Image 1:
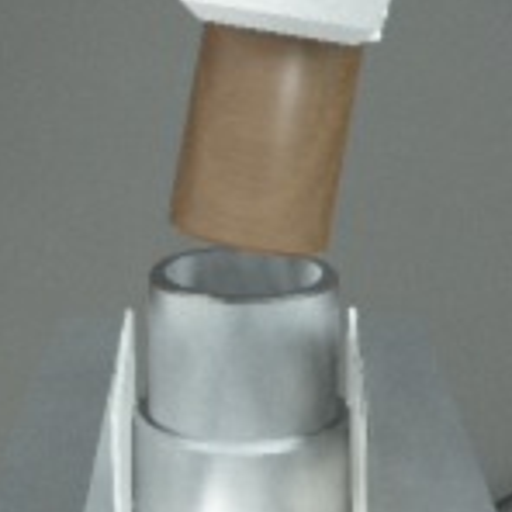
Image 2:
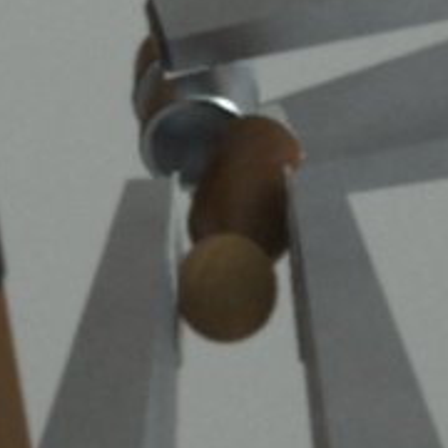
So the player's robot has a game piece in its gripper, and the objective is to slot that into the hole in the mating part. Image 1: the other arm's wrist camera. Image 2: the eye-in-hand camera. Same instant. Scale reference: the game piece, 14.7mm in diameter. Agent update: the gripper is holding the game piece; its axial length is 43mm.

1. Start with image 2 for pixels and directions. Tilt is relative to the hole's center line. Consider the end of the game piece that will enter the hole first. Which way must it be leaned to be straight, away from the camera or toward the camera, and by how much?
Toward the camera, 9°

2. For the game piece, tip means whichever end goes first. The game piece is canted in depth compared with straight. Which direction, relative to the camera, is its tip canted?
Away from the camera

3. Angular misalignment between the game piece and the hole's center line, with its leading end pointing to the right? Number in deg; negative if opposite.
8

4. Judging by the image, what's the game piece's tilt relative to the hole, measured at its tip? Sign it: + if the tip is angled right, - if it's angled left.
8°
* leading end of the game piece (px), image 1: [245, 239]
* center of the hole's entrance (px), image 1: [243, 271]
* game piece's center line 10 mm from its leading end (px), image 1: [265, 130]
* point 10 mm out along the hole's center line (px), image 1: [244, 168]
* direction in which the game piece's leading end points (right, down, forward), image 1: [-0.18, 0.98, -0.02]
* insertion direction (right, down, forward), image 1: [-0.01, 0.99, 0.11]
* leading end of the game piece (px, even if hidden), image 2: [254, 156]
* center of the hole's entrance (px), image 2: [196, 146]
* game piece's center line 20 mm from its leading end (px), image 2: [240, 222]
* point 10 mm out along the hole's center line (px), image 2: [197, 184]
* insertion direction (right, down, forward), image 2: [-0.02, -0.40, 0.92]
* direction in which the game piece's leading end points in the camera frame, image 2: [0.14, -0.26, 0.96]
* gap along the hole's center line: 6 mm
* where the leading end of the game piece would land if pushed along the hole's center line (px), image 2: [252, 136]
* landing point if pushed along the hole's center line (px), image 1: [245, 299]
